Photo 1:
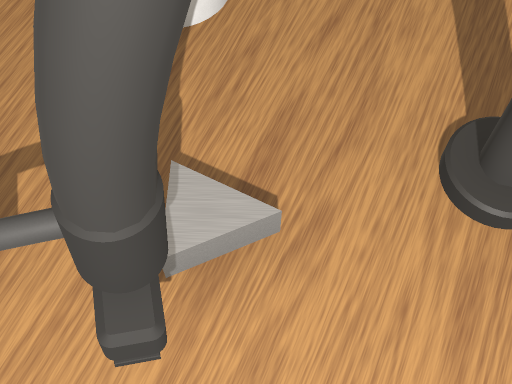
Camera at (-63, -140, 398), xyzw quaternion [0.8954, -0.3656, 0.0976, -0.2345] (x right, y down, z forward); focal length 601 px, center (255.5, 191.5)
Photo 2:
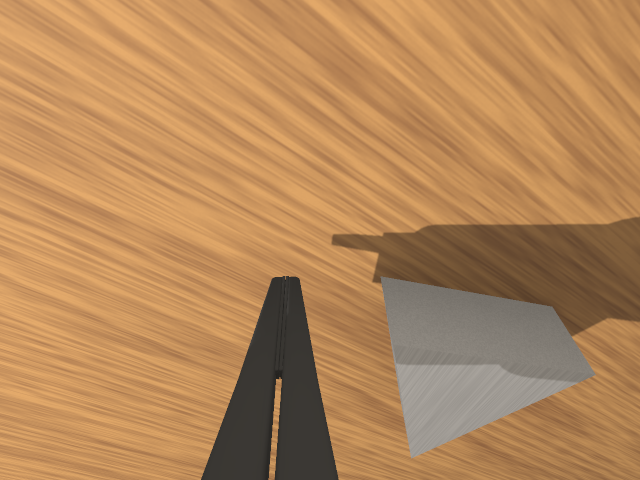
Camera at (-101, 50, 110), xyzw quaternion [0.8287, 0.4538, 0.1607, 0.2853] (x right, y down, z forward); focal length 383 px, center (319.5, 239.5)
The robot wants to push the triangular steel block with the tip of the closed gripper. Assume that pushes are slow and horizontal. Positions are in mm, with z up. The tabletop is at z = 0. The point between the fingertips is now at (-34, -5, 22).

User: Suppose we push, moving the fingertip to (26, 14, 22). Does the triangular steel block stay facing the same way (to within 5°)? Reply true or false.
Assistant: false

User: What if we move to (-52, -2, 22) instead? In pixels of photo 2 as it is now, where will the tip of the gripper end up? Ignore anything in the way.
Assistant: (258, 240)

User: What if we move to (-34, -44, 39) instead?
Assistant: (181, 366)

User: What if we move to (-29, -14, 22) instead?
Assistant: (272, 299)

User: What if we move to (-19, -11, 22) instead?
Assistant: (298, 314)

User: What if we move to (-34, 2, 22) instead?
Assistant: (303, 272)
